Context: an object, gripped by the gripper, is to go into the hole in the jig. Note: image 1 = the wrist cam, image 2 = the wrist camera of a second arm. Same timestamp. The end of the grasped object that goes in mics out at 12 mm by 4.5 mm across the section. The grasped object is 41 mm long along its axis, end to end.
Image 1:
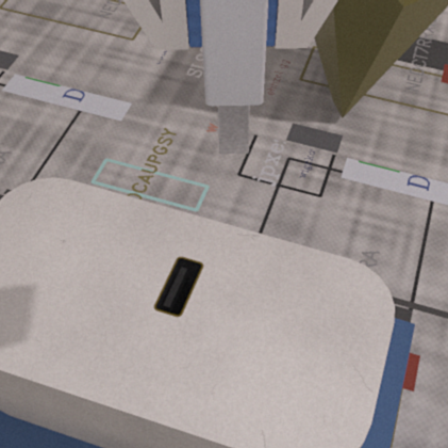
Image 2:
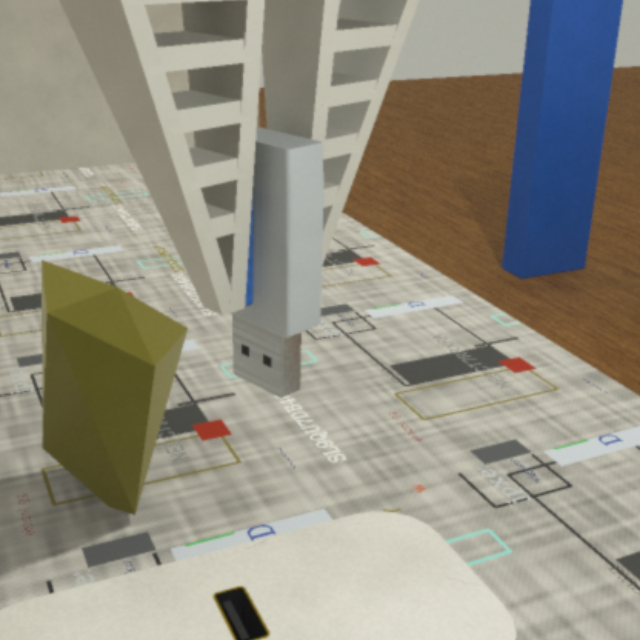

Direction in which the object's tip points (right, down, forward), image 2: [-0.02, 0.92, 0.38]
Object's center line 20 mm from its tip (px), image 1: [231, 13]
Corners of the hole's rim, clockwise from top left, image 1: [179, 257], [202, 264], [179, 316], [154, 308]

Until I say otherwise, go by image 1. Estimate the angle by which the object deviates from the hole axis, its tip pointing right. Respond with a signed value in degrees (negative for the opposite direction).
0

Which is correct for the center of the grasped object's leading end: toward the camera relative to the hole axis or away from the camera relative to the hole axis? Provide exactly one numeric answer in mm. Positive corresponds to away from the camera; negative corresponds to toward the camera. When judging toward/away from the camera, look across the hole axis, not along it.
5

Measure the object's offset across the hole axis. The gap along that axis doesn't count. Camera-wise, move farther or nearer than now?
Nearer
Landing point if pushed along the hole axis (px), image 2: [266, 569]
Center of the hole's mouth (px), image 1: [179, 285]
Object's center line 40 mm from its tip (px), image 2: [266, 144]
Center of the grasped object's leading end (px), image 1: [232, 126]
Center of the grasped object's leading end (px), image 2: [266, 382]
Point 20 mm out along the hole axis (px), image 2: [239, 517]
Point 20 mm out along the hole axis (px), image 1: [170, 227]
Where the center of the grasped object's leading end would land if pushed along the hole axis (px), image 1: [233, 261]

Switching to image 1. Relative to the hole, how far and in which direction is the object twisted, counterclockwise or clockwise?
It's twisted 22° counterclockwise.

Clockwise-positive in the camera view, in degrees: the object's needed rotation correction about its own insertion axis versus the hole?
22°
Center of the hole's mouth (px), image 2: [240, 614]
